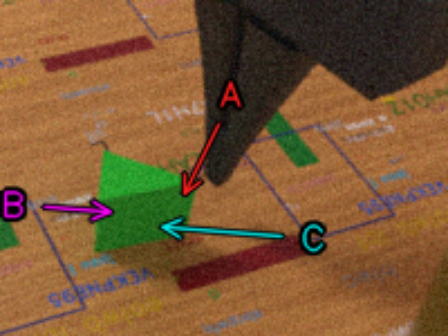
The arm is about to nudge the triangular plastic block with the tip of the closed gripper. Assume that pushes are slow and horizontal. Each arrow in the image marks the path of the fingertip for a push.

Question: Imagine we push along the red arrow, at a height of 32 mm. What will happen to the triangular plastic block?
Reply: It slides, and turns clockwise by about 20° (seen from above).
